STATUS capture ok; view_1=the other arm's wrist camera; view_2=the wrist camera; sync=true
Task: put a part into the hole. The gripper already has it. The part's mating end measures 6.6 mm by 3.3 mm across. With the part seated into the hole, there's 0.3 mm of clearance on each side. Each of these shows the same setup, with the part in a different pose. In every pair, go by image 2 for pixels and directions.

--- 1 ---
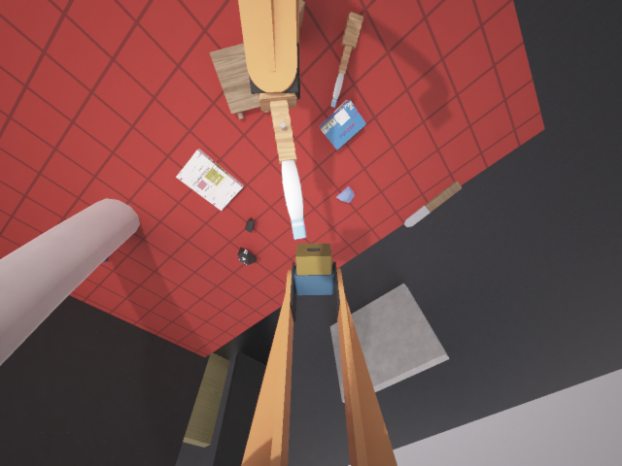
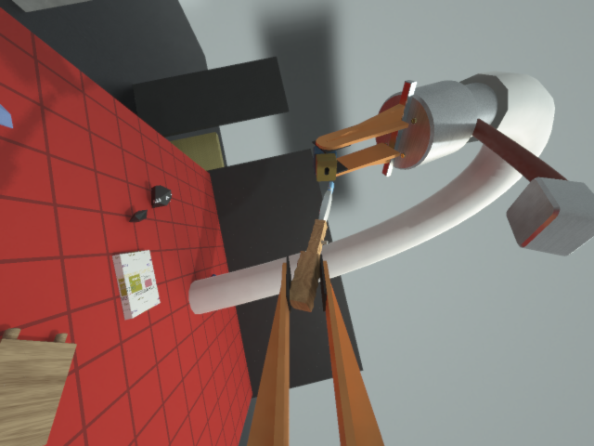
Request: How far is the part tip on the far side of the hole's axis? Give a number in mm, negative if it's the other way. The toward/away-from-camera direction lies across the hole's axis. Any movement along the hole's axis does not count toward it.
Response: 7.5
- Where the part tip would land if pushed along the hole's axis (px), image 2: (330, 178)

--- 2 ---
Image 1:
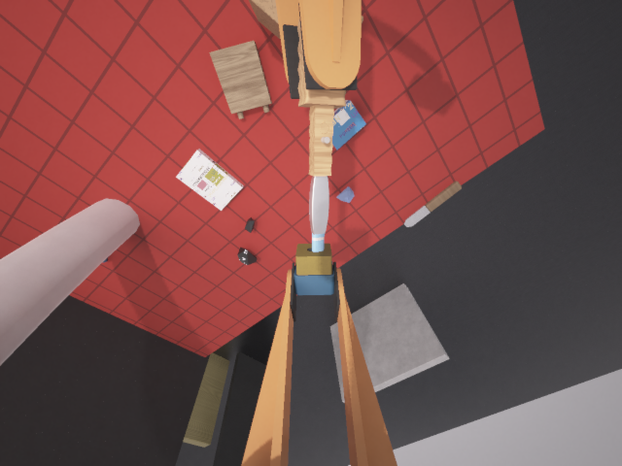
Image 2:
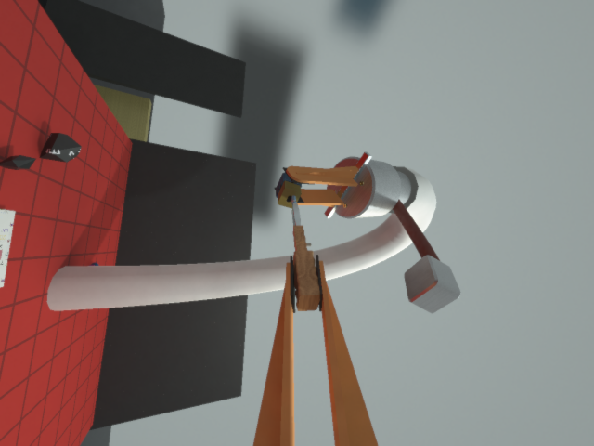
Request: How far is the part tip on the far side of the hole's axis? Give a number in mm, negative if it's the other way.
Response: -0.6
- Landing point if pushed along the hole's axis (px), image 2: (293, 197)

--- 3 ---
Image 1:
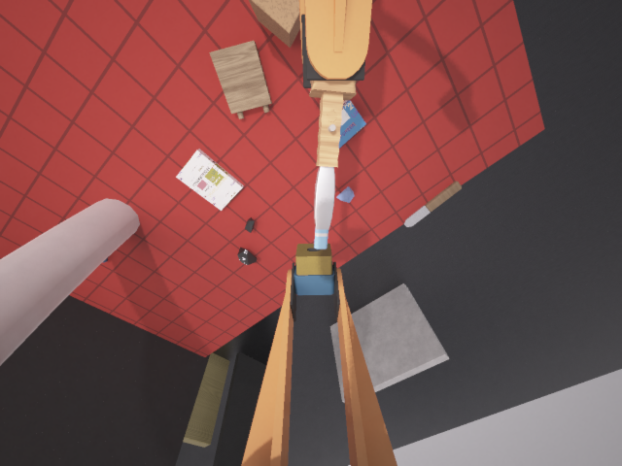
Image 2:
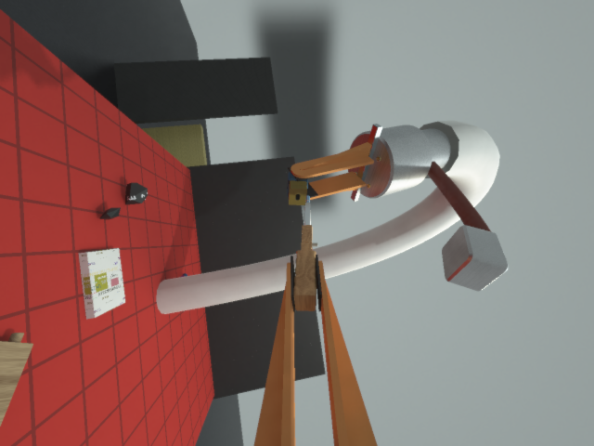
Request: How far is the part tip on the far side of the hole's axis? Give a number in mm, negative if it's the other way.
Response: -2.3
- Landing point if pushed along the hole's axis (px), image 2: (307, 194)

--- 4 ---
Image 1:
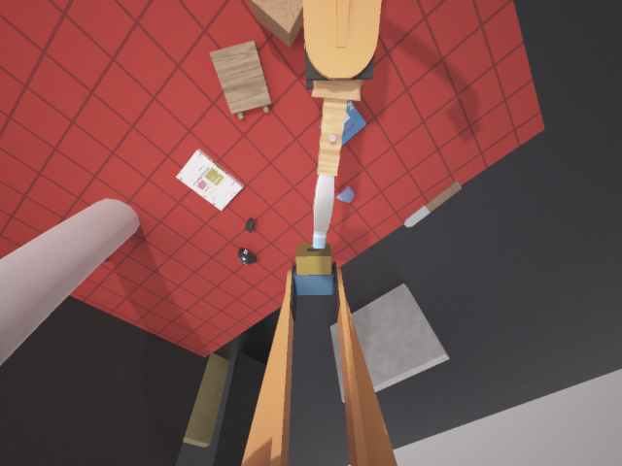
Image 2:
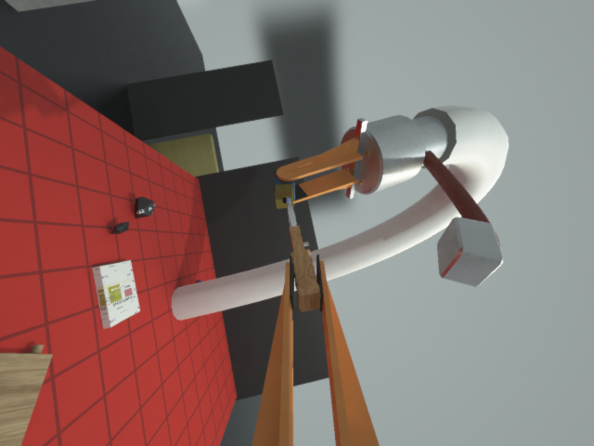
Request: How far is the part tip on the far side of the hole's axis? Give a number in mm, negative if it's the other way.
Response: -2.9
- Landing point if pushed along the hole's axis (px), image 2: (288, 197)

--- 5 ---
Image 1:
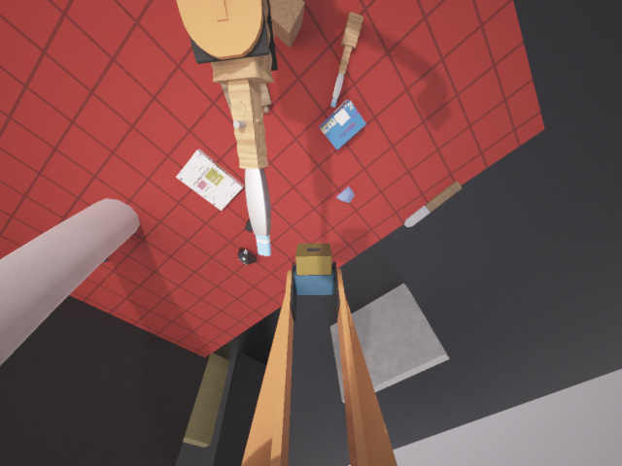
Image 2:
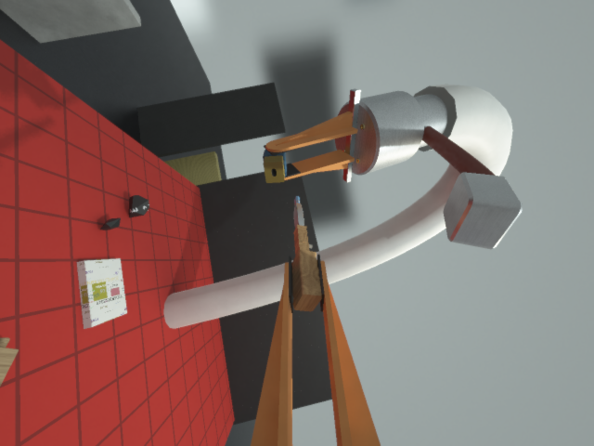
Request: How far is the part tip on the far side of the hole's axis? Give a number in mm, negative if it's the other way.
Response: 20.7
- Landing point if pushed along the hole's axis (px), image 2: (296, 194)

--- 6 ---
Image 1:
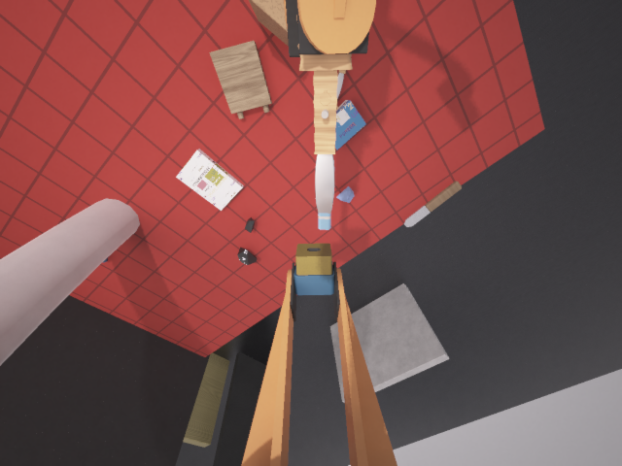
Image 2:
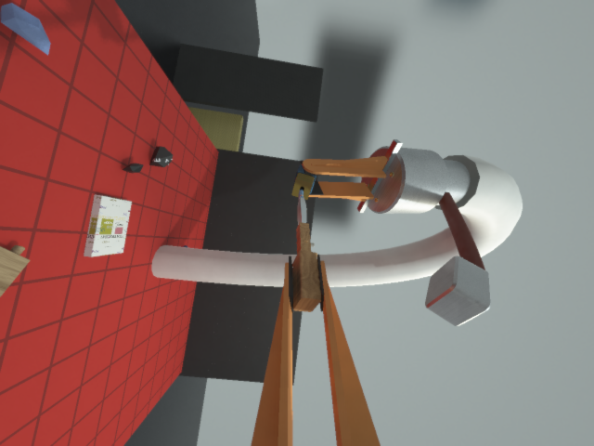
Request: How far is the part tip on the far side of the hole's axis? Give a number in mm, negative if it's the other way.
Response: -5.8
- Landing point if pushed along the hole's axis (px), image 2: (303, 184)
